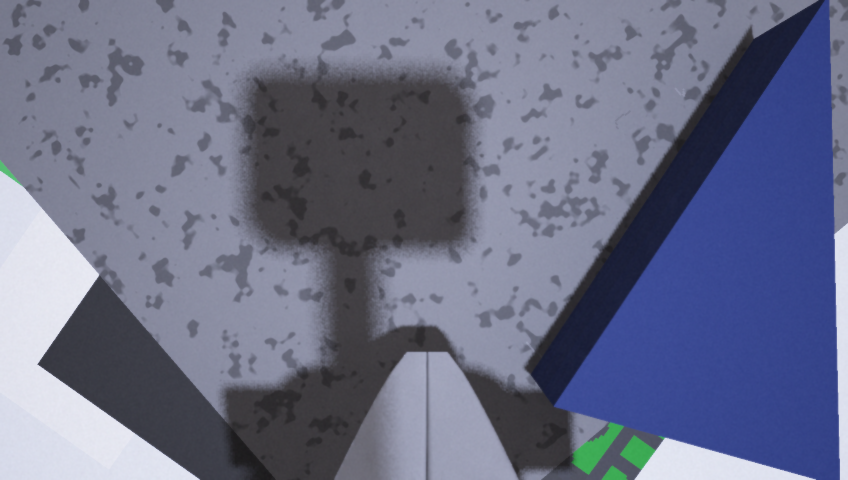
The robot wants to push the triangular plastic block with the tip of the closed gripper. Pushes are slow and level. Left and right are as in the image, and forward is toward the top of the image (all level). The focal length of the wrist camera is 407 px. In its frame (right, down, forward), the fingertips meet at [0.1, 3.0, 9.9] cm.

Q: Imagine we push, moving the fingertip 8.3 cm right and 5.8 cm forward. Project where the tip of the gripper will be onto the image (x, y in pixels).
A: [776, 122]

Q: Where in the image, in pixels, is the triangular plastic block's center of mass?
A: [708, 291]

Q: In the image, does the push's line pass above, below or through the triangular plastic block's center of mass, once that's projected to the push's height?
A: Above it

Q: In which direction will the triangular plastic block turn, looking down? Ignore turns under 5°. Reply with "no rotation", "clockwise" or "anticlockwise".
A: clockwise
